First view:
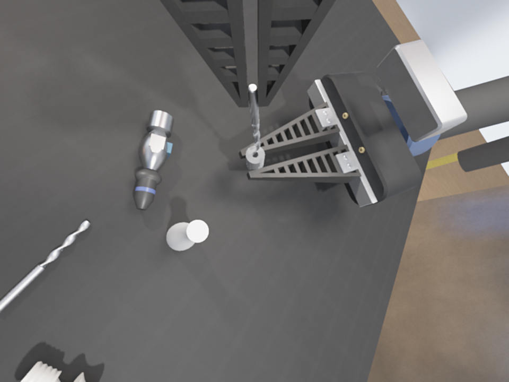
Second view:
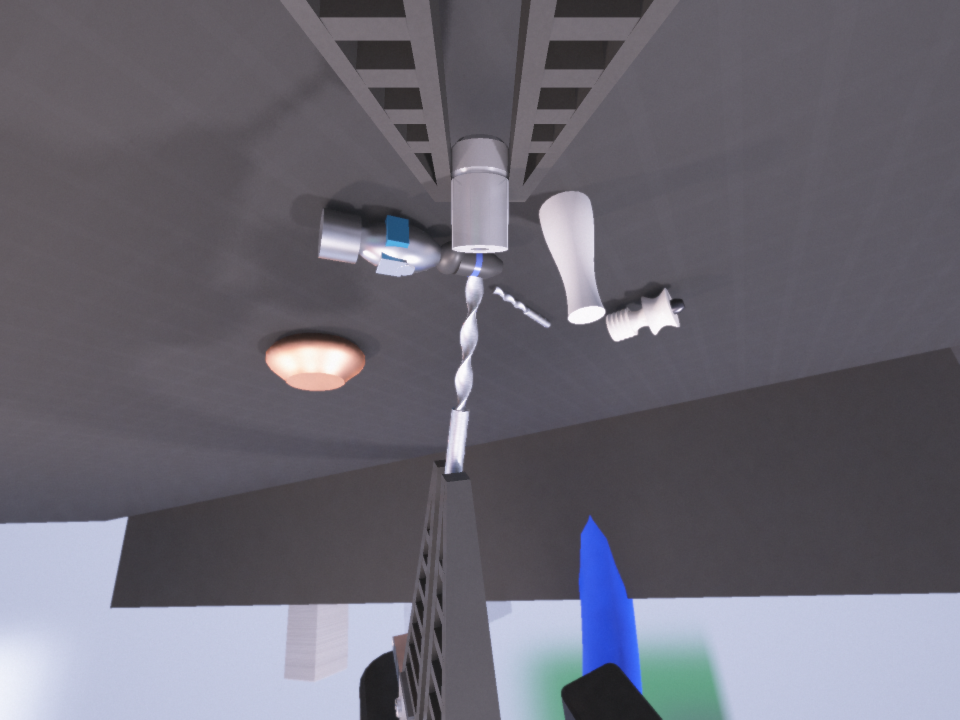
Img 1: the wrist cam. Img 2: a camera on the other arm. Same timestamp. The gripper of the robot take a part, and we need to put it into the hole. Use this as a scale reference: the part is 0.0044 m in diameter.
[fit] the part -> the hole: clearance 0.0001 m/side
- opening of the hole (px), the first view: [255, 154]
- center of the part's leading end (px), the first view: [257, 149]
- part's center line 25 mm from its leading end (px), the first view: [255, 128]
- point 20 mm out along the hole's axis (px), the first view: [255, 143]
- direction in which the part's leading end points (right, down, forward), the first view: [0.05, 0.29, 0.96]
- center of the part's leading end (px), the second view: [476, 277]
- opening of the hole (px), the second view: [480, 249]
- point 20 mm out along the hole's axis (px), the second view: [480, 333]
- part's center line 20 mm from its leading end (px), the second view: [466, 360]
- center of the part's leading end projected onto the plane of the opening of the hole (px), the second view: [475, 248]
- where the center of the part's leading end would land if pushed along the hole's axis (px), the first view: [257, 152]

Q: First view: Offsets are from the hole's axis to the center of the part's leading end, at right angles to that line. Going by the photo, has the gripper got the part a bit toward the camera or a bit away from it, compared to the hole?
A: A bit away from the camera, 1.6 mm.

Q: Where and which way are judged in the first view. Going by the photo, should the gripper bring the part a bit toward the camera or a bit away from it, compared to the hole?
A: A bit toward the camera, 1.6 mm.

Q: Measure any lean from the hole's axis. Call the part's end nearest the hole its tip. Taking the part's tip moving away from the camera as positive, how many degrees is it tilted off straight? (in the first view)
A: -6°

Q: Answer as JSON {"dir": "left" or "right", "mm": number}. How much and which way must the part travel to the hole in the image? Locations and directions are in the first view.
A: {"dir": "left", "mm": 1.4}

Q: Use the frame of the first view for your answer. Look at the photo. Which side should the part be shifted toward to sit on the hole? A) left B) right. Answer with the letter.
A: A

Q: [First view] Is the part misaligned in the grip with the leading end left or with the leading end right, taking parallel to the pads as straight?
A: right

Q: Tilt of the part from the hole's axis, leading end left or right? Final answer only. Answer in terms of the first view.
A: right

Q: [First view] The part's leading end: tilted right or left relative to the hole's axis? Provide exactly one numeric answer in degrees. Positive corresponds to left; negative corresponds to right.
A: -4

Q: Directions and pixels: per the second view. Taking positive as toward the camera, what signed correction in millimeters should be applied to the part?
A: -1.9 mm

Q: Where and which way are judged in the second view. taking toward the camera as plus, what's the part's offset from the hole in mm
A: +1.9 mm
